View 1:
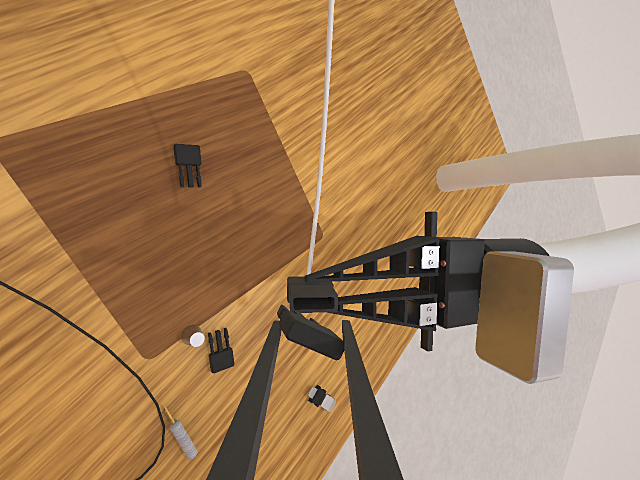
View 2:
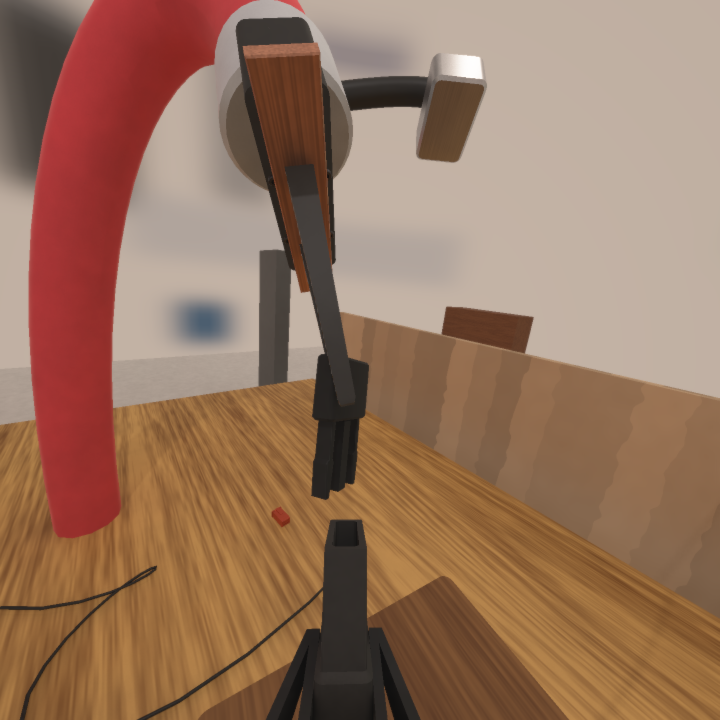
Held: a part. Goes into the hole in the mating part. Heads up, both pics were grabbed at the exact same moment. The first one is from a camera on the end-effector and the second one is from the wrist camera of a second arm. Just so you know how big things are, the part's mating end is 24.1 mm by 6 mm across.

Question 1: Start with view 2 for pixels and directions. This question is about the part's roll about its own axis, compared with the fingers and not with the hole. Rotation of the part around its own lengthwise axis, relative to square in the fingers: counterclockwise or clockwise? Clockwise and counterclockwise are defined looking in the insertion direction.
Clockwise

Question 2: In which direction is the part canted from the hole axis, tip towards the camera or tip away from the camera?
Away

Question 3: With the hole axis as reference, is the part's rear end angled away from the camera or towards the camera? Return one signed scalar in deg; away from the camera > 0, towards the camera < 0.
-10

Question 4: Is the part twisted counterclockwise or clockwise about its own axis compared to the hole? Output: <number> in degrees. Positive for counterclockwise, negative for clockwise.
-27

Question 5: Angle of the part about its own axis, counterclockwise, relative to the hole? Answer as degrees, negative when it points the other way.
-27

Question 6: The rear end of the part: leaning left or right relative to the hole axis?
Right

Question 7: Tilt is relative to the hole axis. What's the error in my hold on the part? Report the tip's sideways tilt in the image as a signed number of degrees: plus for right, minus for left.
-4°

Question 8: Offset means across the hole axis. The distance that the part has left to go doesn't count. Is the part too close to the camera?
No.
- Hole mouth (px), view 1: (314, 303)
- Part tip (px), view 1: (295, 316)
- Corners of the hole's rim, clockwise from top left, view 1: (293, 297), (334, 297), (334, 309), (293, 309)
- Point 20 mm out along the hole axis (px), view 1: (317, 313)
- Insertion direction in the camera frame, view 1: [-0.10, -0.07, 0.99]
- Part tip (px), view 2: (334, 488)
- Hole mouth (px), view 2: (346, 532)
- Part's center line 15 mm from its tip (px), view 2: (338, 447)
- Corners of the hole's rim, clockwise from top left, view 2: (335, 521), (356, 521), (359, 546), (332, 546)
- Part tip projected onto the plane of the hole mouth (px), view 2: (333, 521)
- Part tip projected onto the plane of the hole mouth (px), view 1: (294, 311)
